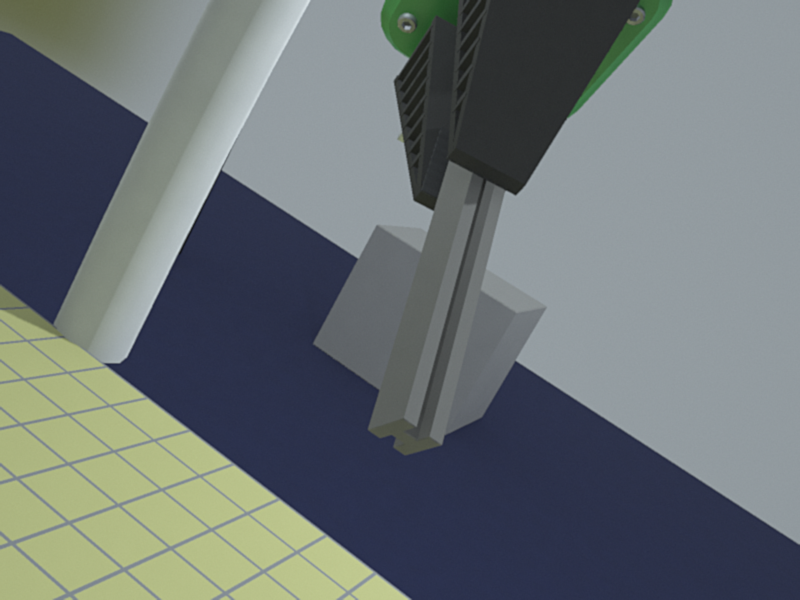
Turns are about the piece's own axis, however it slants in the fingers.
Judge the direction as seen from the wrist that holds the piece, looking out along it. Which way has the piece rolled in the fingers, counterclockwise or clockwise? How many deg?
counterclockwise, 18 degrees
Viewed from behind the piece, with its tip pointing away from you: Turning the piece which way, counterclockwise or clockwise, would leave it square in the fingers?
clockwise
